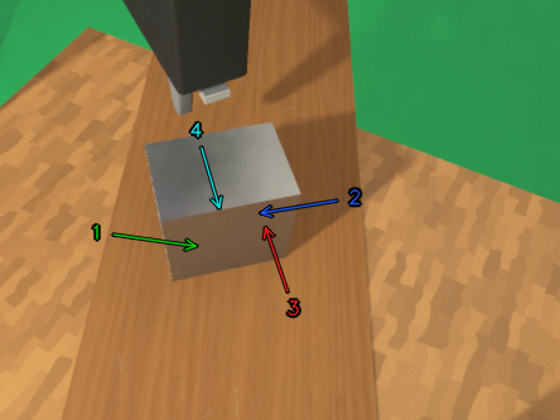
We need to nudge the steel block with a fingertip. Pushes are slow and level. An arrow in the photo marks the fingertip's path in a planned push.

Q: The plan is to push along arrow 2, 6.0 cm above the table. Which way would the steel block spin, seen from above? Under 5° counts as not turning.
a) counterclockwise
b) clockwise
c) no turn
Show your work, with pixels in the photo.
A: The push goes from (337, 200) to (261, 213).
In the photo, it goes mostly left.
The center of mass is at (220, 205). Projected to the push's height, it's at (220, 188).
The push's line passes below the center of mass.
Pushing left, below the center of mass, turns it clockwise.
Answer: b
